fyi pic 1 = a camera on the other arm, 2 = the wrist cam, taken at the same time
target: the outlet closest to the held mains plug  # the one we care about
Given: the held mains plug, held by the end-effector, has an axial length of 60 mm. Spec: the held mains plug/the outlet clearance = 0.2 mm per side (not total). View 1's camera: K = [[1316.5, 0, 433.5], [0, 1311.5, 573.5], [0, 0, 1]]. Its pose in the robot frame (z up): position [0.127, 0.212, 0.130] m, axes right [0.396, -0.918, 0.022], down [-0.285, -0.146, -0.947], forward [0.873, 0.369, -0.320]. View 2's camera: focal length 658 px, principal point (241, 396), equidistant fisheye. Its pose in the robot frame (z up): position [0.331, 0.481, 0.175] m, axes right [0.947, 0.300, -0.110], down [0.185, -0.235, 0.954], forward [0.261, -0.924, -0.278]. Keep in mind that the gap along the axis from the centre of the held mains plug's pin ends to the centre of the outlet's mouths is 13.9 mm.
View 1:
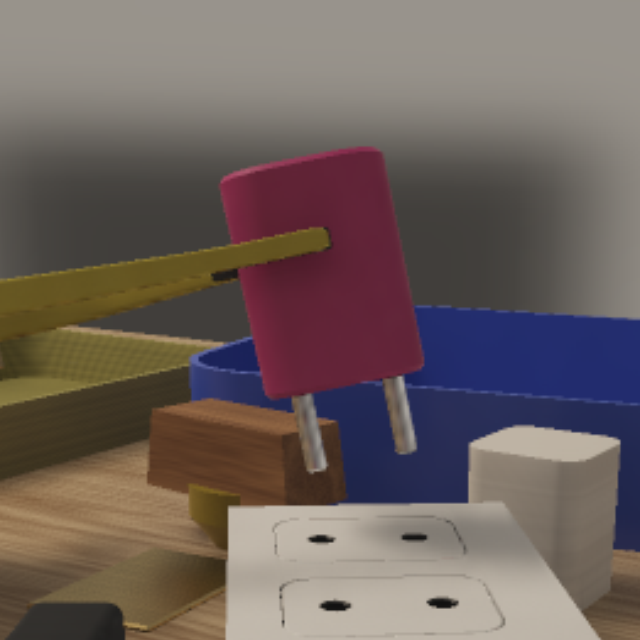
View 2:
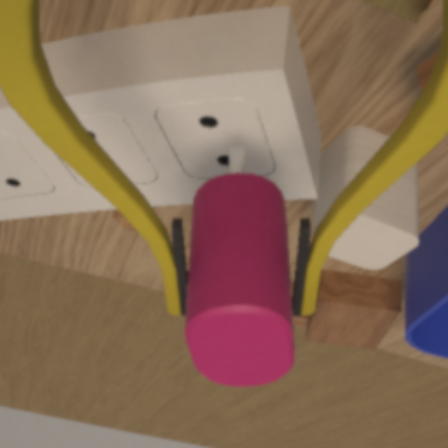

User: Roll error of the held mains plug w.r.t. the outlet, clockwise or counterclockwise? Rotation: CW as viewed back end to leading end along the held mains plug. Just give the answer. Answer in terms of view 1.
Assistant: Clockwise

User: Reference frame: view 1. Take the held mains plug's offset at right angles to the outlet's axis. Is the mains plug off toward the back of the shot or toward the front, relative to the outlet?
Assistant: Toward the back

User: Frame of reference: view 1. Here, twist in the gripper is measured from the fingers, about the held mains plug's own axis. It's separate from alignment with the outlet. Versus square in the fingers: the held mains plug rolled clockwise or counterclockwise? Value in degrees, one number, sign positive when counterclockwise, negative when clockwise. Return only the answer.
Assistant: 7

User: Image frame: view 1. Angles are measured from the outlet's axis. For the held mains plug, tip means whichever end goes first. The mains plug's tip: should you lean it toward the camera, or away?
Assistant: away

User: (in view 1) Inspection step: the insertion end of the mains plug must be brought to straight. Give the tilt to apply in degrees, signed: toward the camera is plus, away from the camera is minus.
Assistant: -8°

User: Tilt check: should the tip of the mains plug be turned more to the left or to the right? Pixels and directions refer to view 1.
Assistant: left

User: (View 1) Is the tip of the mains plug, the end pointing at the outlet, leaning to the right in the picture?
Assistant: Yes
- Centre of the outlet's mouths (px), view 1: (368, 538)
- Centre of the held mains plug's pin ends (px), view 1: (362, 461)
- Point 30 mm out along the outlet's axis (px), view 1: (369, 393)
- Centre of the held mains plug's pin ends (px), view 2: (241, 176)
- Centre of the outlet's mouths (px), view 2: (217, 141)
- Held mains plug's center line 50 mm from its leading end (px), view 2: (241, 316)
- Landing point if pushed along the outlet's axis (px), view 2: (246, 139)
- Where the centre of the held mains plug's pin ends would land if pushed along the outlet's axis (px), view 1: (362, 525)

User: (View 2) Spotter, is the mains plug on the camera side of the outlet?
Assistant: Yes

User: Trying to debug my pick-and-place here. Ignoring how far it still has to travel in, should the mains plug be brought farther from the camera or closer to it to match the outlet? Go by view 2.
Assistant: Farther
